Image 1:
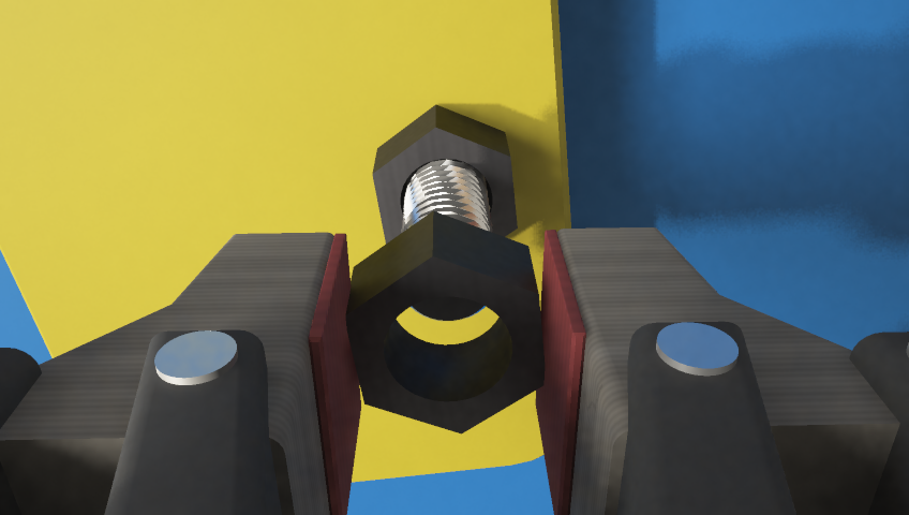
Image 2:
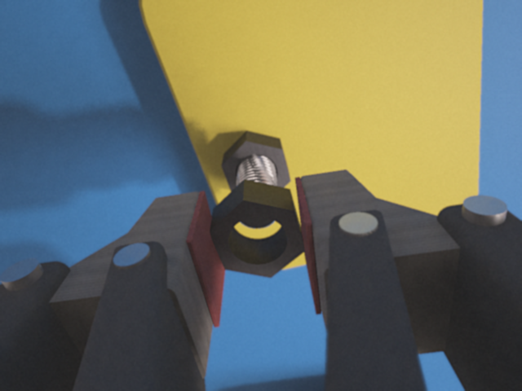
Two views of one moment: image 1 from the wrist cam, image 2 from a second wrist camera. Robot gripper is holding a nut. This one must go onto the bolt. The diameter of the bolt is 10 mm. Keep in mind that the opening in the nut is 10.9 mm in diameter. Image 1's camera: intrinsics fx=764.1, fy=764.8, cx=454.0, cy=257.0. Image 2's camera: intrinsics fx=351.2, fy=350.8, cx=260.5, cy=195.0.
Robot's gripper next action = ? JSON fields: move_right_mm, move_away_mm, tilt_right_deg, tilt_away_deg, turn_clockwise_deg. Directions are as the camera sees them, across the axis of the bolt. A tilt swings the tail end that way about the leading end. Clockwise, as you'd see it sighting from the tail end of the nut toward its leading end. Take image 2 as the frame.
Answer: {"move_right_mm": -0.1, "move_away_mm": 0.2, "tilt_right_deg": 0, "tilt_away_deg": 0, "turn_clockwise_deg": 0}
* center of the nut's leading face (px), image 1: (447, 297)
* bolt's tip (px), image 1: (448, 281)
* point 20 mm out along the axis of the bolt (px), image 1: (450, 421)
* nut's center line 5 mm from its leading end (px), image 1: (447, 327)
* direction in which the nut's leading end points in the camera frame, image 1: [-0.02, -0.49, 0.87]
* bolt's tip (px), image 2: (257, 211)
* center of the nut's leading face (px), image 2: (257, 216)
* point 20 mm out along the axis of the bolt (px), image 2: (258, 275)
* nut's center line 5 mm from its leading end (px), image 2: (257, 230)
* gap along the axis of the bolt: 2.6 mm
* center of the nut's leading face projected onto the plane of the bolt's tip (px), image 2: (257, 210)
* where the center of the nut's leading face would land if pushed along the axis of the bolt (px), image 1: (446, 283)
